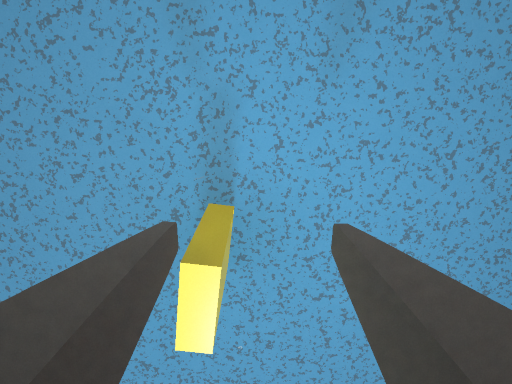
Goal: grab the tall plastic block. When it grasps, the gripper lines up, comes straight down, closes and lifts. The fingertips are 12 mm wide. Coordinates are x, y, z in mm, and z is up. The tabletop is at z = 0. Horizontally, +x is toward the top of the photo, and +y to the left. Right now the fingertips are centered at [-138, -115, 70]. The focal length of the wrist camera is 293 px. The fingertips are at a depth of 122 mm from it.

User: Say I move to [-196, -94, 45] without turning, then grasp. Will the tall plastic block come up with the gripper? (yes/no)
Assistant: yes

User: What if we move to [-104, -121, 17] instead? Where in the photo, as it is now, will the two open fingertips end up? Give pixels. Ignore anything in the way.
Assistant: [208, 137] and [323, 138]

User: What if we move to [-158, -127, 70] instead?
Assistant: [207, 276] and [354, 278]

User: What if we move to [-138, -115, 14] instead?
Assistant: [201, 195] and [308, 196]

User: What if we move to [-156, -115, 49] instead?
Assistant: [191, 248] and [318, 250]

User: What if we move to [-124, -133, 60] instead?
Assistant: [222, 193] and [369, 195]

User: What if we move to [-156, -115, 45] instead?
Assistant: [193, 245] and [317, 246]

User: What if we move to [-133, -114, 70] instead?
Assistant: [174, 224] and [330, 226]
